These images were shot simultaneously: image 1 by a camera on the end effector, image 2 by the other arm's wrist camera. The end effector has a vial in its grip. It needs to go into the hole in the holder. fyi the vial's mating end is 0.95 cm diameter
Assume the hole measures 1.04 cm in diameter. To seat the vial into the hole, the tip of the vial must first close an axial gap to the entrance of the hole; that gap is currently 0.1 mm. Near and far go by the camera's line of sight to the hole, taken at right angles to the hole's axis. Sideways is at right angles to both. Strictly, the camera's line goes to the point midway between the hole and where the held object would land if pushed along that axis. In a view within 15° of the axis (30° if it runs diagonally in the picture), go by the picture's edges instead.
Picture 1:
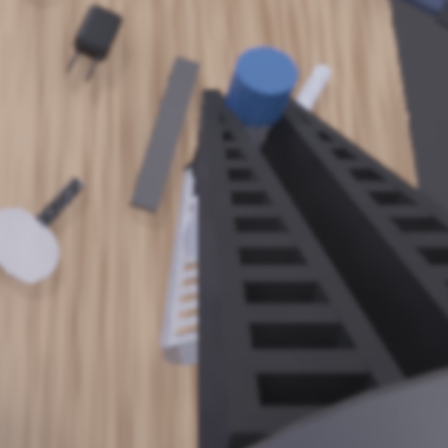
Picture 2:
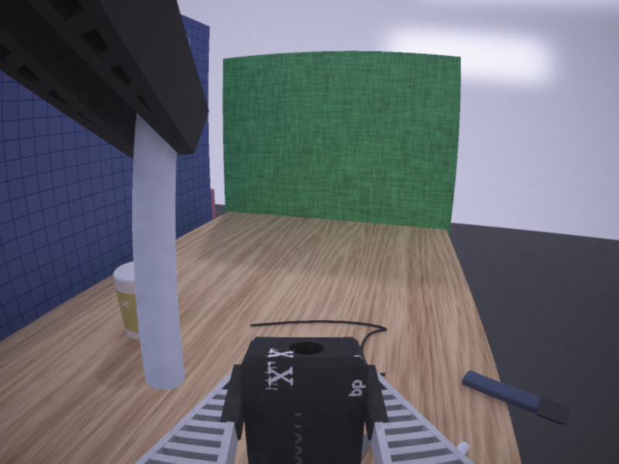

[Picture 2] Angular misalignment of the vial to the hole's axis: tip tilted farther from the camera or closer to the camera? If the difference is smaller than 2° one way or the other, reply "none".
none
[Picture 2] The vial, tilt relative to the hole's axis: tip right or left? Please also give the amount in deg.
0.0°
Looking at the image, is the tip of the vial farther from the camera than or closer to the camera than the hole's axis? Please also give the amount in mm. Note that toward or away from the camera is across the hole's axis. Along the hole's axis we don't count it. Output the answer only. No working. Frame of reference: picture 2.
19.6 mm closer
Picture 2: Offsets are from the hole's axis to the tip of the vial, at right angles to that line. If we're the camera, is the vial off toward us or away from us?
toward us
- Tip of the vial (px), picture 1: [197, 244]
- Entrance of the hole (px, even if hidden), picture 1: [267, 147]
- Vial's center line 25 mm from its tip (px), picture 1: [213, 203]
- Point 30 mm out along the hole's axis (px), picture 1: [294, 89]
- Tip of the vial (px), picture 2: [165, 381]
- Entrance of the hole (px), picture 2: [306, 347]
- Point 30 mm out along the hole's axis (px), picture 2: [306, 246]
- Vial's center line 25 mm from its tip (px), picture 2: [155, 278]
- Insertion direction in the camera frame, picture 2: [0.00, 1.00, 0.05]
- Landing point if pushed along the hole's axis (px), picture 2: [165, 382]
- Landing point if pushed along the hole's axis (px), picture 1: [197, 244]
